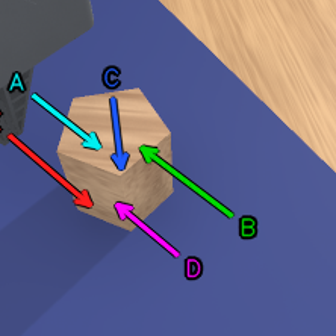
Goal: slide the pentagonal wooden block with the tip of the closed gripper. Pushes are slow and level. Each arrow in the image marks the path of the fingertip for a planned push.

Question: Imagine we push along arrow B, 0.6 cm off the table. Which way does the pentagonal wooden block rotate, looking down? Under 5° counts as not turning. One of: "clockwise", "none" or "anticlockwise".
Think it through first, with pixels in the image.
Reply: The push goes from (230, 215) to (142, 148).
In the image, it goes mostly left.
The center of mass is at (118, 160). Projected to the push's height, it's at (122, 180).
The push's line passes above the center of mass.
Pushing left, above the center of mass, turns it counterclockwise.
Answer: anticlockwise
